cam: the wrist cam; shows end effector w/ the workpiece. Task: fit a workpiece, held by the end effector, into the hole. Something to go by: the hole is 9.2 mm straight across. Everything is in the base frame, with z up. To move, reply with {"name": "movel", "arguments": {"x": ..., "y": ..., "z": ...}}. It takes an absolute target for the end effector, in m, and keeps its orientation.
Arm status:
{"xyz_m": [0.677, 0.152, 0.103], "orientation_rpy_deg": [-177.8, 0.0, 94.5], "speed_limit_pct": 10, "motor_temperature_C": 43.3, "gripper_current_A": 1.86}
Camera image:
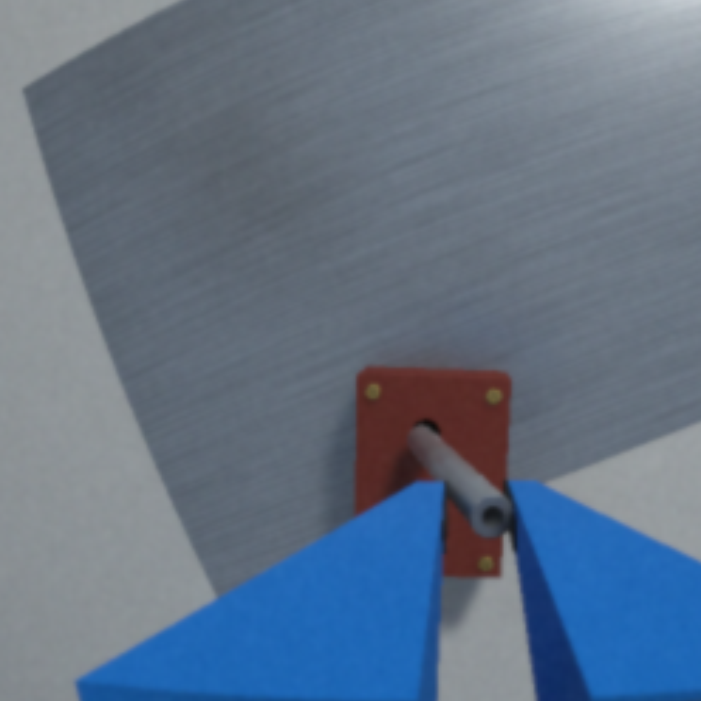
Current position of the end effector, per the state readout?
[0.677, 0.152, 0.103]

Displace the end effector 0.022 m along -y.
{"name": "movel", "arguments": {"x": 0.677, "y": 0.130, "z": 0.103}}
